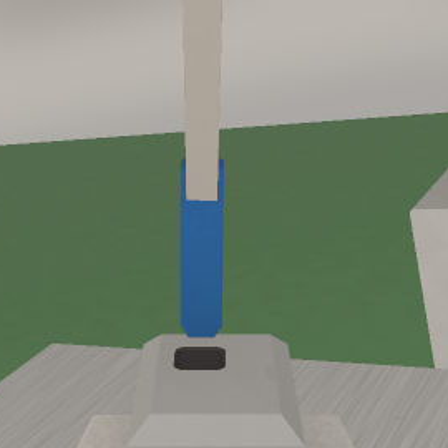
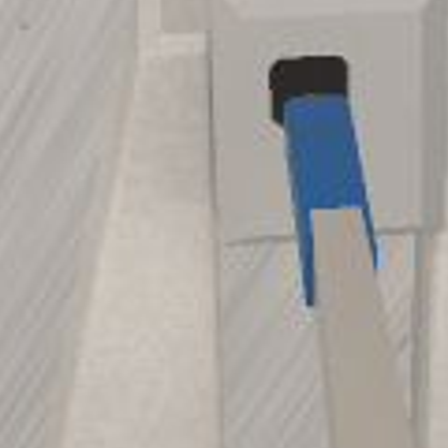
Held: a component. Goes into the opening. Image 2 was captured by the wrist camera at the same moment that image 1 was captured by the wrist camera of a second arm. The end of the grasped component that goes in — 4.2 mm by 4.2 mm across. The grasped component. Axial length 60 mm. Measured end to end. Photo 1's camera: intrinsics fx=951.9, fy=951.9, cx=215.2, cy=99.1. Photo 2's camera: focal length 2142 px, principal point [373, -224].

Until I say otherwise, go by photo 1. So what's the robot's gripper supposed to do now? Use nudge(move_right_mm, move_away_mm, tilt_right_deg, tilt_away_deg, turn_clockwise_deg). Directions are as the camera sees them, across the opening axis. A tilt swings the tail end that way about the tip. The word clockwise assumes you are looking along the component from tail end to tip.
nudge(-0.2, 0.0, 0, 0, 0)
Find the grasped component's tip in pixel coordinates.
[201, 332]
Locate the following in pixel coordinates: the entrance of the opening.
[199, 358]
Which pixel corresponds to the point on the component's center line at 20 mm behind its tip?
[202, 139]
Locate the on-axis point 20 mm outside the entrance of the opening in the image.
[199, 167]
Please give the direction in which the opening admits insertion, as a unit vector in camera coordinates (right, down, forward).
[0.00, 0.98, 0.18]
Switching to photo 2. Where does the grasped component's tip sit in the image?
[315, 113]
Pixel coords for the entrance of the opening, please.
[309, 91]
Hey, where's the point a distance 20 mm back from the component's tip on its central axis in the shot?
[345, 301]
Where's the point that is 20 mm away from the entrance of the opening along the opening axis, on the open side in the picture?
[335, 271]
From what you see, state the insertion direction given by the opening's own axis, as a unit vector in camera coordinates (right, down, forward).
[-0.10, -0.38, 0.92]
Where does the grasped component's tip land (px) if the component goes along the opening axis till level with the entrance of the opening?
[311, 91]
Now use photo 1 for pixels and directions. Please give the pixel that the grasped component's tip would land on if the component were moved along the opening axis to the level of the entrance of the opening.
[201, 358]
